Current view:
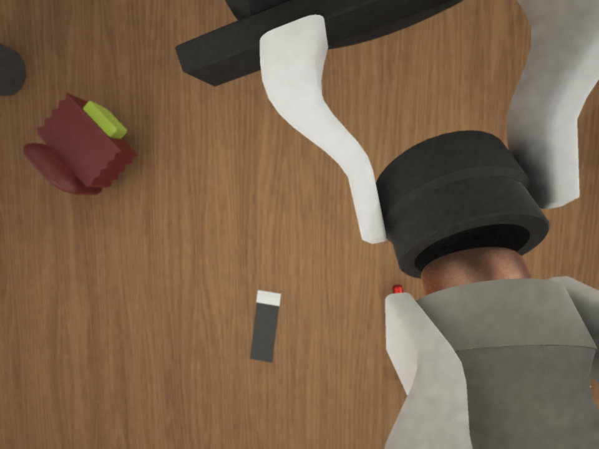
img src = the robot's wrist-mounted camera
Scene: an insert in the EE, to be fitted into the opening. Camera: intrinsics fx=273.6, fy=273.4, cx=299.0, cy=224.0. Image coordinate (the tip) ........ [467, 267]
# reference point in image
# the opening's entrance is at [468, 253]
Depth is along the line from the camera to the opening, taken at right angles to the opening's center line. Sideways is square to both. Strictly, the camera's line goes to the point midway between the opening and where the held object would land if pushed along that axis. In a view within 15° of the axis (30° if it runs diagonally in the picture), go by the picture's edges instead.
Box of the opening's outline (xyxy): [414, 223, 529, 274]
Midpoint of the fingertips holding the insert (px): [470, 311]
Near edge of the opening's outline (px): [459, 232]
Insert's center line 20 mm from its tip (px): [500, 360]
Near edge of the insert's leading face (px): [460, 251]
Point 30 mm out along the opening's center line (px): [538, 405]
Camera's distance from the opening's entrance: 7.6 cm
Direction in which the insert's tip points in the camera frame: [0.01, -0.84, 0.54]
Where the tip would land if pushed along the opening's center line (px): [463, 257]
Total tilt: 4 degrees
